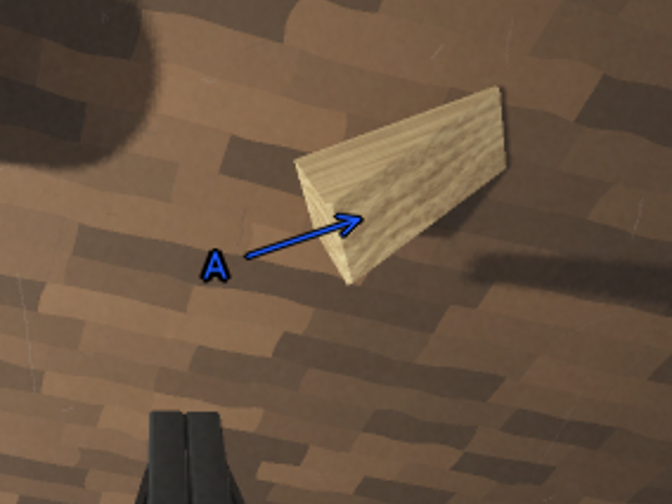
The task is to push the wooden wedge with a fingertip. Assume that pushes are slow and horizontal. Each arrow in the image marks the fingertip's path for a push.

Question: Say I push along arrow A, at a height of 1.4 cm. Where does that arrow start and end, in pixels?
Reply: From (247, 256) to (358, 219)

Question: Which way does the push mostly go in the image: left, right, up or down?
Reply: right

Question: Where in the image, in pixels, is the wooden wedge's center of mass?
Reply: (384, 186)

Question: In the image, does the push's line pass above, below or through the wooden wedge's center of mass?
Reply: Below it

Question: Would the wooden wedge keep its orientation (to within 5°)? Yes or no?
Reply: No
